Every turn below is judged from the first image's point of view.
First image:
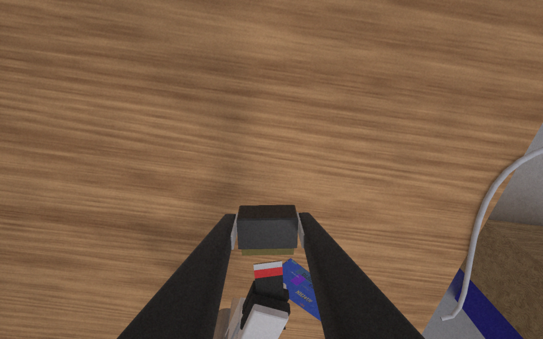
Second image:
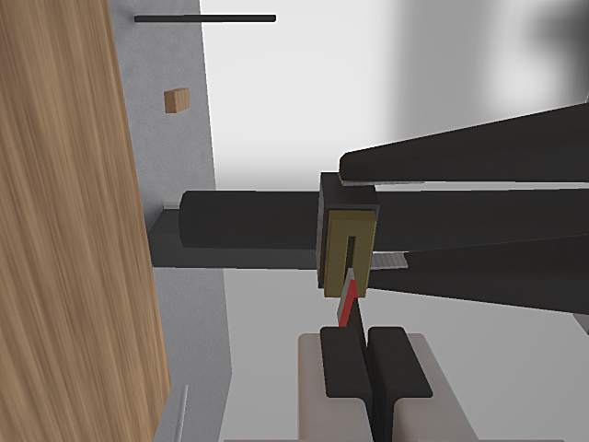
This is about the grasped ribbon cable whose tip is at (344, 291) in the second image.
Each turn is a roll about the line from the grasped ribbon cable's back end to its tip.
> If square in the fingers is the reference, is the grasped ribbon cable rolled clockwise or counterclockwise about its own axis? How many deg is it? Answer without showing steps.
Counterclockwise, 7°
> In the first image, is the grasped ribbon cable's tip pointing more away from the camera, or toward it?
Toward
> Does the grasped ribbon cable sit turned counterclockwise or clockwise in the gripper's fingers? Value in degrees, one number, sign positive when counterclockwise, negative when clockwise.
+7
